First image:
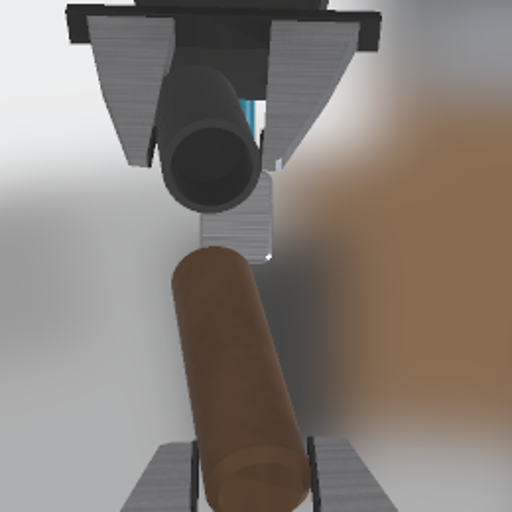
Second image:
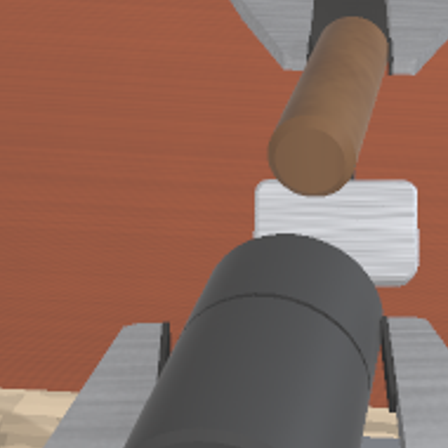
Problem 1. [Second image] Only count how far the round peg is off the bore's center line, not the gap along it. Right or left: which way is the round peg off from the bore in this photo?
It's off to the left.
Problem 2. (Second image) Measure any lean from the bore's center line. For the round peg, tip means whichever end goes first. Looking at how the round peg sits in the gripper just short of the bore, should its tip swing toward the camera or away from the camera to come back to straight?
Its tip should swing 3° toward the camera.
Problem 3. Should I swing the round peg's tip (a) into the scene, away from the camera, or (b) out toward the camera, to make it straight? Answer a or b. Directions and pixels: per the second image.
b
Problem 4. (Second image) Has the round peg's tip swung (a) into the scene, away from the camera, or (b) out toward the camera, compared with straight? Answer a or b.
a
